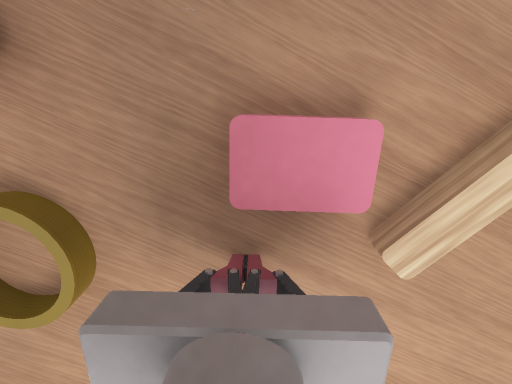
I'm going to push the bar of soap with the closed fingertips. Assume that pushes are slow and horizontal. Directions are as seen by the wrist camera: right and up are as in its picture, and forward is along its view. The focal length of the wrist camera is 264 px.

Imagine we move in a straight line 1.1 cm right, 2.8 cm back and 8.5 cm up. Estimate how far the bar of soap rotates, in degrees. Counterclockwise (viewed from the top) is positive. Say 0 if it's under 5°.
-32
